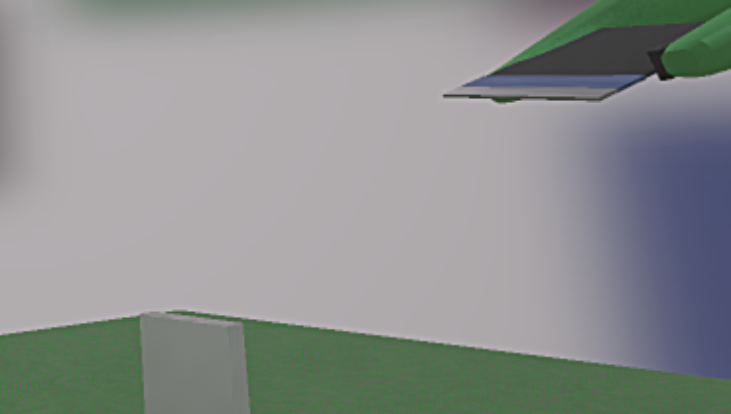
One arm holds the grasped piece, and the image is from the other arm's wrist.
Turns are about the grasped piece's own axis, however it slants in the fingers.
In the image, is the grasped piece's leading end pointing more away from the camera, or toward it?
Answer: toward
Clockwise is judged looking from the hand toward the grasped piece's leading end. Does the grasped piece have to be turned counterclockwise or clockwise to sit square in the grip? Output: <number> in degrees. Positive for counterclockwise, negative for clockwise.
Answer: -7.9
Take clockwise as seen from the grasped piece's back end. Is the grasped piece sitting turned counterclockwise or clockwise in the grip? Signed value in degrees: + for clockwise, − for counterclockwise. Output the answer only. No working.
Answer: -7.9
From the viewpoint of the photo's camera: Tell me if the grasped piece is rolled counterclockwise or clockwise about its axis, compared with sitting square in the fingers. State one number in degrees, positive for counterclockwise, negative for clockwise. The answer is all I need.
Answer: -7.9
